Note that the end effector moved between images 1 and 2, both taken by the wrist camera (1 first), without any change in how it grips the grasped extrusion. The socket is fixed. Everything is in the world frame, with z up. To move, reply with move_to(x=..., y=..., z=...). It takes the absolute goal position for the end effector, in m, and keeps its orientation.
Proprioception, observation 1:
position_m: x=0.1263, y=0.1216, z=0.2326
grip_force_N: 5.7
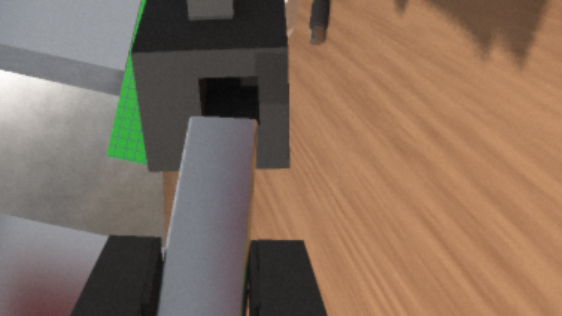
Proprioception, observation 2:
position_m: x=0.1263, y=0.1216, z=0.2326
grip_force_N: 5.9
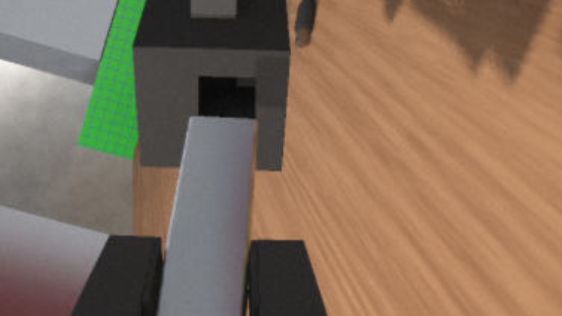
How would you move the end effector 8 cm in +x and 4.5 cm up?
move_to(x=0.2063, y=0.1216, z=0.2776)
